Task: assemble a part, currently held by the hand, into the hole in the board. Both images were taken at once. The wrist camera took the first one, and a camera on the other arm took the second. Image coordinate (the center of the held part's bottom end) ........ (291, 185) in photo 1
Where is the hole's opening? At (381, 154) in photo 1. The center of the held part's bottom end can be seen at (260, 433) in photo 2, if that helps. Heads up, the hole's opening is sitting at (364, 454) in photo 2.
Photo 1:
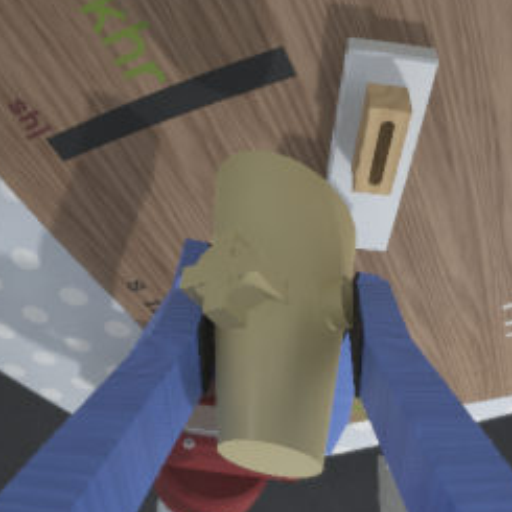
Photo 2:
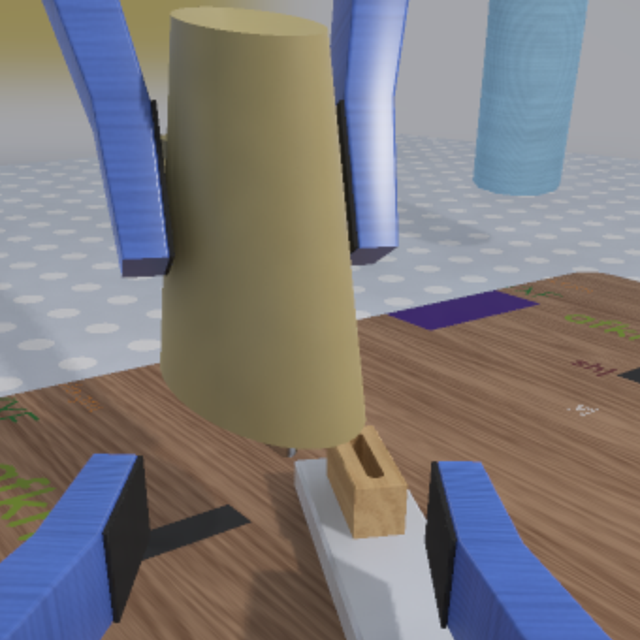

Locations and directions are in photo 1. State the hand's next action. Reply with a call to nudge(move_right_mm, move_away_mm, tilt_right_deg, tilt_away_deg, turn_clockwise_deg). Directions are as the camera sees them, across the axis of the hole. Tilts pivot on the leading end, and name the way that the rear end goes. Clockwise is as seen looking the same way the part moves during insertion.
nudge(26.4, -2.5, 2, -8, 29)
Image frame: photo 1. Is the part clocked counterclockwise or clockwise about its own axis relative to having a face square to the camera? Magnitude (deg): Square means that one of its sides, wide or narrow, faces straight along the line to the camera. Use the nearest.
Counterclockwise, 28.0°
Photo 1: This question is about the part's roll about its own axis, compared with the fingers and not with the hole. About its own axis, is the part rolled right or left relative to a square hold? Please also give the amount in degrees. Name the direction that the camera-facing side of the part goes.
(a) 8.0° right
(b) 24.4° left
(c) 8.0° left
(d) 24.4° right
b
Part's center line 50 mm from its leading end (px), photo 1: (280, 340)
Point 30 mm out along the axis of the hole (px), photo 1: (388, 225)
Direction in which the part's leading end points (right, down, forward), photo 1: [0.03, -0.88, 0.48]
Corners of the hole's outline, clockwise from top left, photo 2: (345, 433), (361, 432), (385, 476), (368, 478)
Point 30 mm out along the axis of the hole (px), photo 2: (368, 333)
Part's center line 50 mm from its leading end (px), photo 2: (252, 206)
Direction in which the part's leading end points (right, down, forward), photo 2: [-0.03, 0.79, 0.61]
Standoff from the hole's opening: 1.03 cm
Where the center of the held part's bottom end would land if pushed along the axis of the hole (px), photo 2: (261, 474)
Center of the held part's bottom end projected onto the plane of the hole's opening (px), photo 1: (293, 162)
